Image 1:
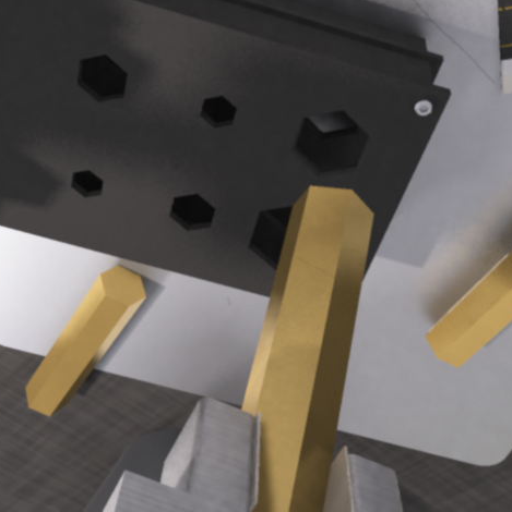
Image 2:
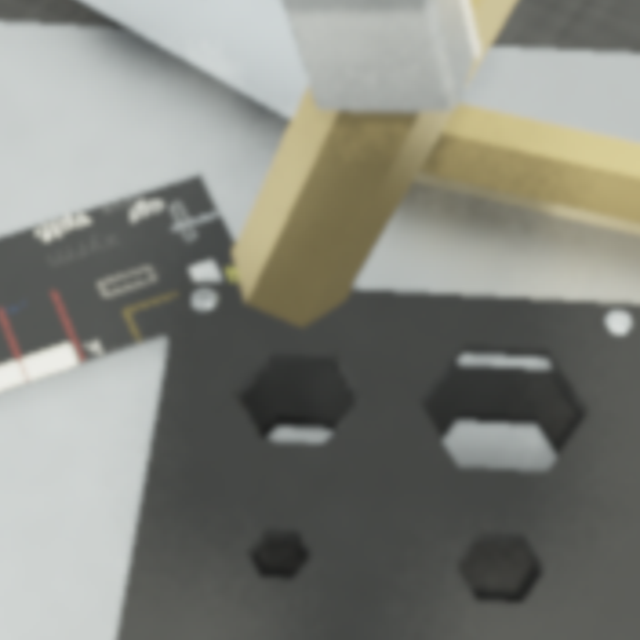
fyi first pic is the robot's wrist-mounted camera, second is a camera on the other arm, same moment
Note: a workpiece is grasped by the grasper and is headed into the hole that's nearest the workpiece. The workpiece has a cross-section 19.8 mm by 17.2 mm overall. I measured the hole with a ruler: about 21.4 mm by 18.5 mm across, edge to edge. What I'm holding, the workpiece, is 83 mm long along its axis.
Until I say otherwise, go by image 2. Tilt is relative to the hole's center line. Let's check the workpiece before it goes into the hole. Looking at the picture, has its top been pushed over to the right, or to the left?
Right
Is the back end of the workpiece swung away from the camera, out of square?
No
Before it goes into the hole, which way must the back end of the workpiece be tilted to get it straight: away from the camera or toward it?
The back end must be tilted 5° away from the camera.
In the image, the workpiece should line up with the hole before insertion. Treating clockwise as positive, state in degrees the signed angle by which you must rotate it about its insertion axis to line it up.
-10°
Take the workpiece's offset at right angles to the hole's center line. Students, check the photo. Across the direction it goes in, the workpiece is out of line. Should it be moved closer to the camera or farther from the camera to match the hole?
Closer
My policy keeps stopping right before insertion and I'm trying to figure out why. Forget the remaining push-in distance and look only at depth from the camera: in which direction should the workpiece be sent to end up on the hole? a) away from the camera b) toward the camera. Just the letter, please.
b
